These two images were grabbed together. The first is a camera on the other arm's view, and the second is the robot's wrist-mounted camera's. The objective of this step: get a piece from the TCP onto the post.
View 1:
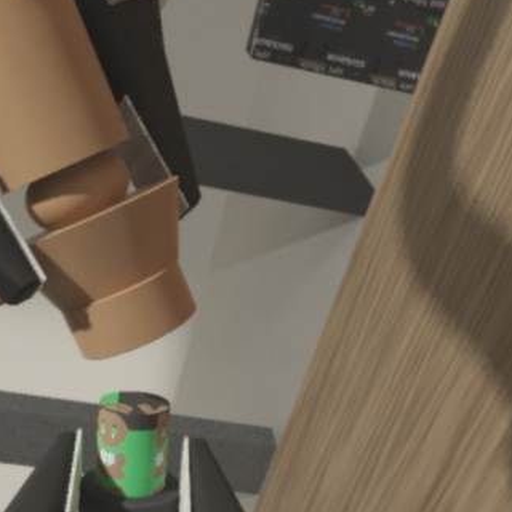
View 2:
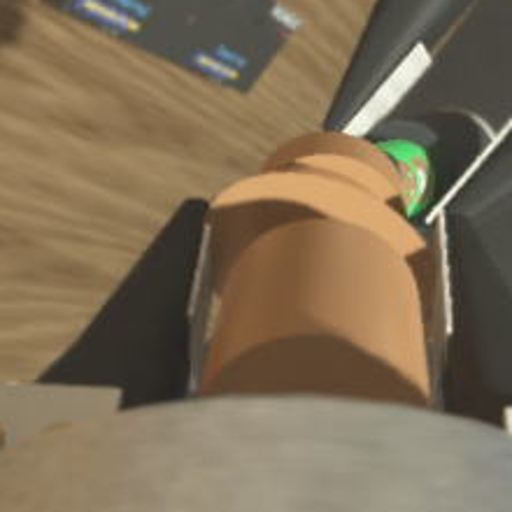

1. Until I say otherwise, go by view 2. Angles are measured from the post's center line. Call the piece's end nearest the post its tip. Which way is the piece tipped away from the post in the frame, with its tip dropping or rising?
rising
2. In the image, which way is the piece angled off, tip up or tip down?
Tip up
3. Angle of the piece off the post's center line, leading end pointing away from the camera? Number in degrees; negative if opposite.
15
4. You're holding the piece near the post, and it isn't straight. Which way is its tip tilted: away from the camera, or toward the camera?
away
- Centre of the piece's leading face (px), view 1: (139, 331)
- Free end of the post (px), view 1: (135, 402)
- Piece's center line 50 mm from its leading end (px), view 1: (26, 75)
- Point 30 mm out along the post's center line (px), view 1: (143, 253)
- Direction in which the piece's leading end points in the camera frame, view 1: [0.38, 0.86, 0.33]
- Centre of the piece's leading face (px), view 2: (328, 203)
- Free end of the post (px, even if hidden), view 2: (363, 190)
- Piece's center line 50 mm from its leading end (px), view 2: (316, 378)
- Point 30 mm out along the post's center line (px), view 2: (286, 217)
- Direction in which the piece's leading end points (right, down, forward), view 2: [-0.03, -0.35, 0.93]
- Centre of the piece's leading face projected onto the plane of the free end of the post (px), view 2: (362, 191)
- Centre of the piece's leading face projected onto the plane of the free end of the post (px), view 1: (135, 401)
